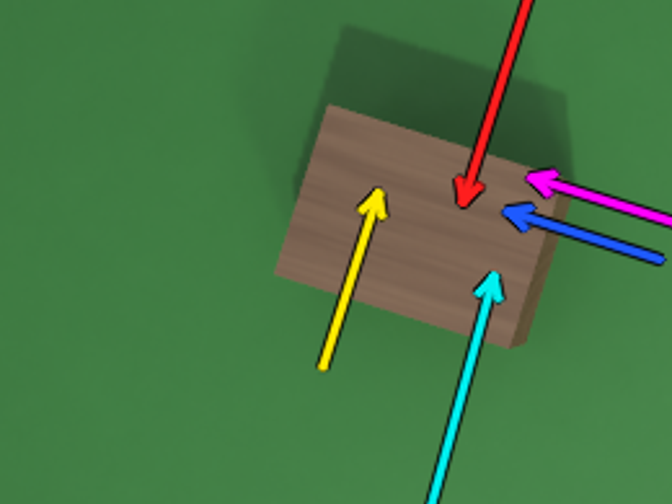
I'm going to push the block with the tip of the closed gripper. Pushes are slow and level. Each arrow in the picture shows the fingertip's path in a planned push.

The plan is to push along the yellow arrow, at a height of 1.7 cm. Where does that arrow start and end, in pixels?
From (322, 367) to (378, 193)

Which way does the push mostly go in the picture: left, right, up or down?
up

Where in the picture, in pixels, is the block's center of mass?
(430, 228)

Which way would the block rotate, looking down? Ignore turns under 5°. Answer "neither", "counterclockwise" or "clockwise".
clockwise
